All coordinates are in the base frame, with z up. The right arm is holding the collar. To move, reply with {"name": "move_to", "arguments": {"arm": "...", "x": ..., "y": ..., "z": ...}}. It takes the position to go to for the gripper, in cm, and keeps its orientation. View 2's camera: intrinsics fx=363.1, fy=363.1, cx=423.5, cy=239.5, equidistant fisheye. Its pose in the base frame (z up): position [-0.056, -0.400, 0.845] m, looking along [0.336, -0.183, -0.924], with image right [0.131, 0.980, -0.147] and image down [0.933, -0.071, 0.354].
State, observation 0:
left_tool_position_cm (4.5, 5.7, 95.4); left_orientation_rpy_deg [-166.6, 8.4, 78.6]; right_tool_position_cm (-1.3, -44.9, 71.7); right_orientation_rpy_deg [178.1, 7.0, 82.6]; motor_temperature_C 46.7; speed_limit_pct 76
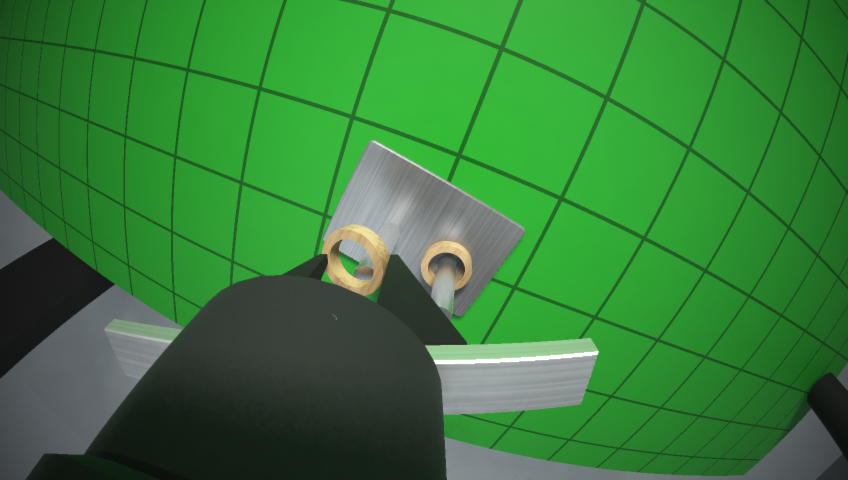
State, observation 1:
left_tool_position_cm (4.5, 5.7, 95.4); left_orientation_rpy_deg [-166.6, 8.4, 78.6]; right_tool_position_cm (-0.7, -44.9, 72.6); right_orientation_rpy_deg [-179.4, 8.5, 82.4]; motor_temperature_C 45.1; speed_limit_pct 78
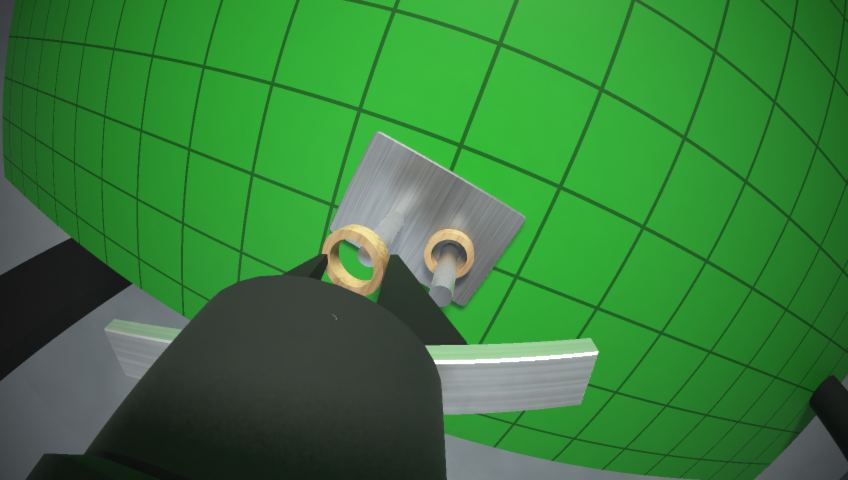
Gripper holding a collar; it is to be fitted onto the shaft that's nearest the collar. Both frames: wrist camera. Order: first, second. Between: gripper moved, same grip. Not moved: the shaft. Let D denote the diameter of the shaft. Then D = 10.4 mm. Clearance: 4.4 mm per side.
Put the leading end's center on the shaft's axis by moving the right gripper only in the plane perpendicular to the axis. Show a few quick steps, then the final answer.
Now at (-0.7, -44.9, 72.6)
Move by (0.5, -0.1, 0.0)
x: -0.7 + 0.5 = -0.2
y: -44.9 - 0.1 = -45.0
z: 72.6 + 0.0 = 72.6
=> {"name": "move_to", "arguments": {"arm": "right", "x": -0.2, "y": -45.0, "z": 72.6}}
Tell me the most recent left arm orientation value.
[-166.6, 8.4, 78.6]
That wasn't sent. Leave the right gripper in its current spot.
{"name": "move_to", "arguments": {"arm": "right", "x": -0.7, "y": -44.9, "z": 72.6}}
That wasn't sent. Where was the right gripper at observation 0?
(-1.3, -44.9, 71.7)
